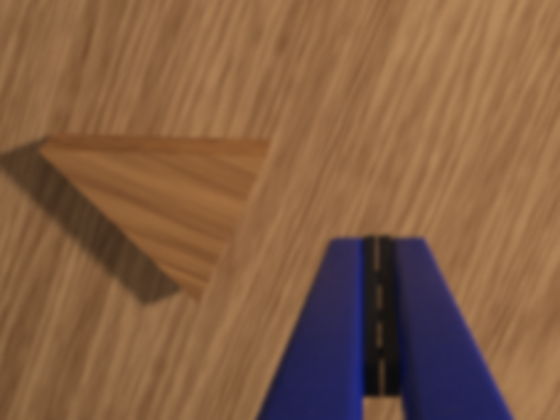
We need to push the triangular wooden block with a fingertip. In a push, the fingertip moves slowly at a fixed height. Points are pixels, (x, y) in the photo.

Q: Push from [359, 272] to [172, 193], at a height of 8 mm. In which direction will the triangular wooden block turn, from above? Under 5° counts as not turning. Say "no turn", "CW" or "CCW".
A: no turn
